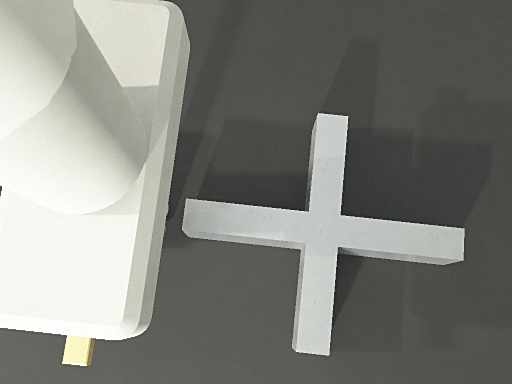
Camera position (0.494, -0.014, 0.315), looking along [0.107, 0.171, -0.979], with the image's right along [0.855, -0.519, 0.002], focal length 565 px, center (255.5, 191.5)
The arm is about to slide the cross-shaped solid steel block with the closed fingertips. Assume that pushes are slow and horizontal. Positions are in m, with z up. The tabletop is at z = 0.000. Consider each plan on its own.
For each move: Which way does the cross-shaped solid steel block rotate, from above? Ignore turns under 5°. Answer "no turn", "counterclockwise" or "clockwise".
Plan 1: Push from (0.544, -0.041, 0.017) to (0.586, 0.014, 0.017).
counterclockwise
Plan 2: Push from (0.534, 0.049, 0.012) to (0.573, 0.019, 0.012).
clockwise
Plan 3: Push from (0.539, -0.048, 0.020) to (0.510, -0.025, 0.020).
clockwise
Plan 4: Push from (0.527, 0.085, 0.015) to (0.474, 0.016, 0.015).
counterclockwise
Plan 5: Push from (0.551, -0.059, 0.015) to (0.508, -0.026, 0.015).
clockwise
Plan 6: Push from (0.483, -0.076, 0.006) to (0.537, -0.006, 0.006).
no turn
